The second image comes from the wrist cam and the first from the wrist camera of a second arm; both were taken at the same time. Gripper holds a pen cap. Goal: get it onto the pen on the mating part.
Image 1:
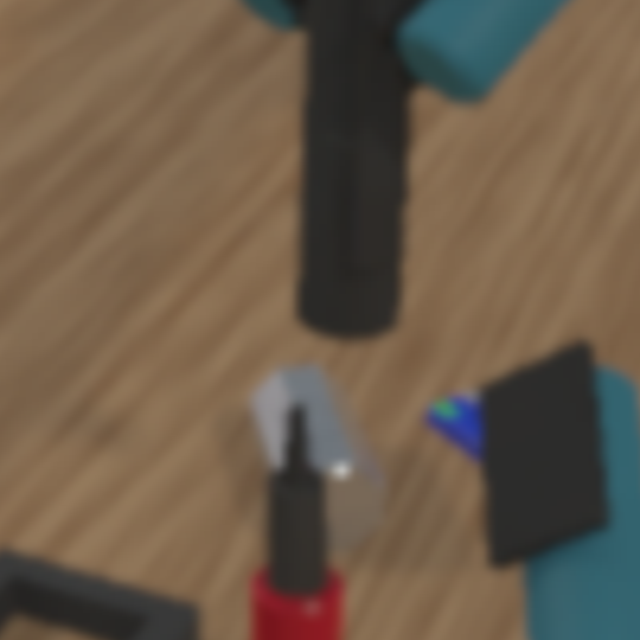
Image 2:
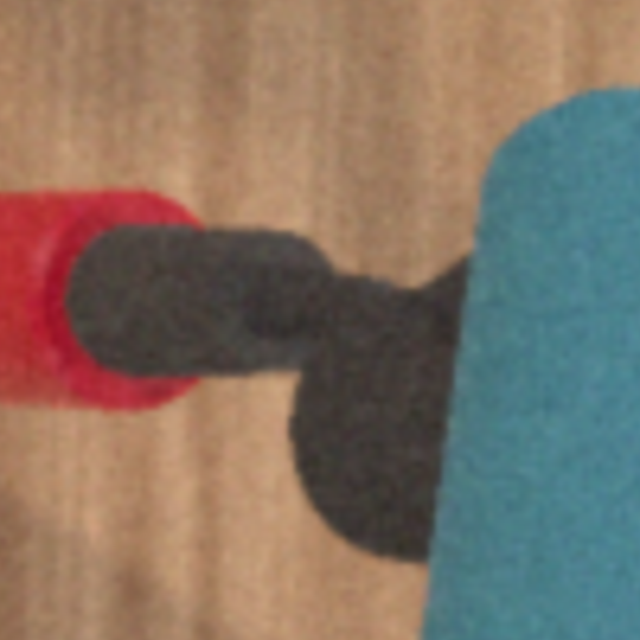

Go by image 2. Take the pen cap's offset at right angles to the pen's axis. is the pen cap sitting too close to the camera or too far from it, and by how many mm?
too close to the camera, 4.4 mm
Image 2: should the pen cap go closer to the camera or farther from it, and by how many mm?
farther from the camera, 4.4 mm
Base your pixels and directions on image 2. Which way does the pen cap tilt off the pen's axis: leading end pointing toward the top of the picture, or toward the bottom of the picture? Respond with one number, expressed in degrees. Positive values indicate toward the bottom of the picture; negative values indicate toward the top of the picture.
-1.4
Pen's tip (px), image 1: [296, 409]
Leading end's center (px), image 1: [347, 317]
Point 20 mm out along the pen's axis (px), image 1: [296, 258]
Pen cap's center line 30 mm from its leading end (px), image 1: [359, 77]
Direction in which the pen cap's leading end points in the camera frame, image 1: [-0.04, 0.91, 0.42]
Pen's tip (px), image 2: [382, 304]
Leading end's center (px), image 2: [410, 424]
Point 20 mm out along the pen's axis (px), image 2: [617, 307]
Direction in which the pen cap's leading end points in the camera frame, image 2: [-0.63, -0.07, 0.78]
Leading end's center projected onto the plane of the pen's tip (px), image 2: [296, 417]
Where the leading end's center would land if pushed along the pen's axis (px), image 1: [347, 392]
